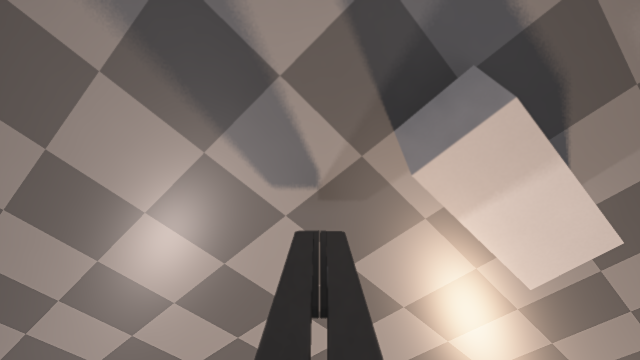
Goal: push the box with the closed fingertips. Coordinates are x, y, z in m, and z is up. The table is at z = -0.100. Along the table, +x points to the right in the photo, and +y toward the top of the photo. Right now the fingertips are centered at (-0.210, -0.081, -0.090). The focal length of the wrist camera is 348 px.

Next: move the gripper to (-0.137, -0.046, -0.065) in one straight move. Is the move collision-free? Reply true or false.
false
